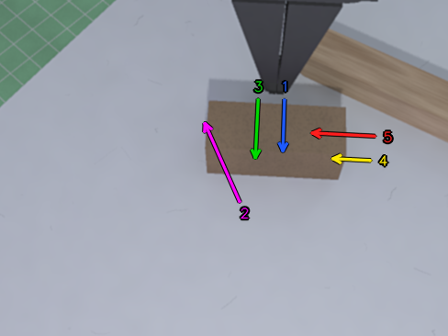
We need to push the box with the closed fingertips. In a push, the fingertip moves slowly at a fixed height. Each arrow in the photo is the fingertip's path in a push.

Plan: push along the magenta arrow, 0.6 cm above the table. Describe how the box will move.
It slides, and turns clockwise by about 40° (seen from above).
